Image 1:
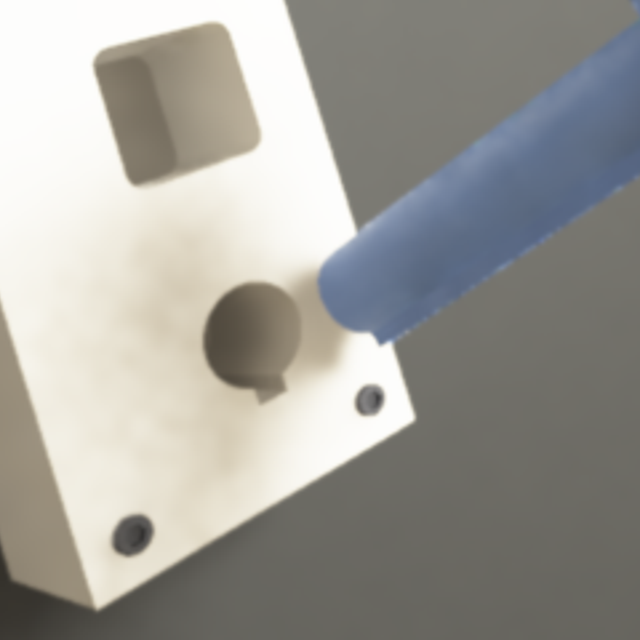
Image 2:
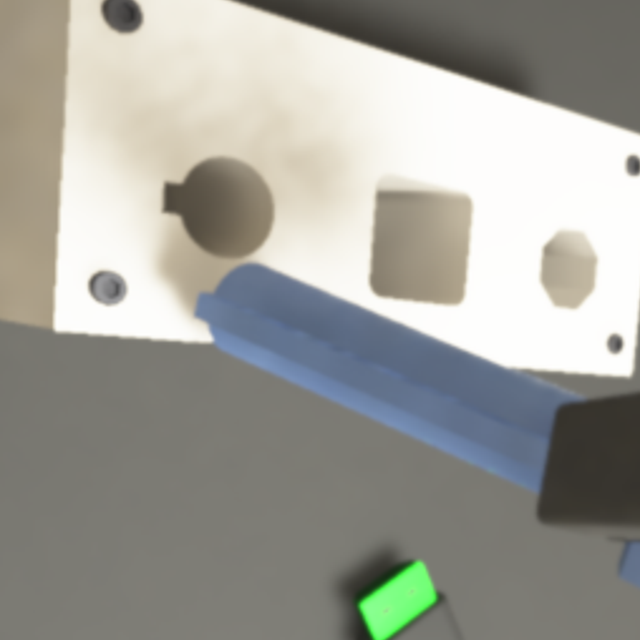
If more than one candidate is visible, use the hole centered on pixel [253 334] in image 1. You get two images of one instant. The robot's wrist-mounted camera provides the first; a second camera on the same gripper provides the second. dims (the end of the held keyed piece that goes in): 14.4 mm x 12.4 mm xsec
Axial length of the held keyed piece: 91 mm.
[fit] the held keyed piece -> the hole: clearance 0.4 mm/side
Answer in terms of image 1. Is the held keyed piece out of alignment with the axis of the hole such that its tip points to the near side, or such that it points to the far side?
near side
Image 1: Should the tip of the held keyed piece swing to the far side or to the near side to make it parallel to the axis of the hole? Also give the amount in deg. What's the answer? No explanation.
far side, 7°
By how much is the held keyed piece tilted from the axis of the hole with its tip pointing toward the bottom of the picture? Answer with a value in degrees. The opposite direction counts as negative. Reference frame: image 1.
+21
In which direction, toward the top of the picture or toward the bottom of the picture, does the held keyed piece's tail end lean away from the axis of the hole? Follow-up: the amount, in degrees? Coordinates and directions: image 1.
up, 21°
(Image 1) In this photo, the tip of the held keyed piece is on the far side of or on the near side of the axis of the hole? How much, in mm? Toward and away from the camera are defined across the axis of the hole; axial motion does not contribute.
far side, 12 mm
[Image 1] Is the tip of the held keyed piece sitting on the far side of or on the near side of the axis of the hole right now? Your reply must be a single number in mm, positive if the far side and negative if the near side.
+12
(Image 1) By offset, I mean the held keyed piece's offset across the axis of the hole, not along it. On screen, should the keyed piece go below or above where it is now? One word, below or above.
below
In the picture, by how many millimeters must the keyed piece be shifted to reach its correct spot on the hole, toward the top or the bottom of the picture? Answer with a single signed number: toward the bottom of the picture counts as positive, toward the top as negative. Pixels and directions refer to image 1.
+5 mm
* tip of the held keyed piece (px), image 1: (358, 289)
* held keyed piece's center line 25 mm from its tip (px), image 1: (477, 203)
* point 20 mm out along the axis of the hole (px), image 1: (332, 330)
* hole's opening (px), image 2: (228, 208)
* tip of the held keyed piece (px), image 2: (245, 308)
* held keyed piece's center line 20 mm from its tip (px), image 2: (366, 360)
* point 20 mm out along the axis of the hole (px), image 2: (314, 210)
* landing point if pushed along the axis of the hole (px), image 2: (224, 305)
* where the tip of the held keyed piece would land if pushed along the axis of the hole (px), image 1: (338, 291)
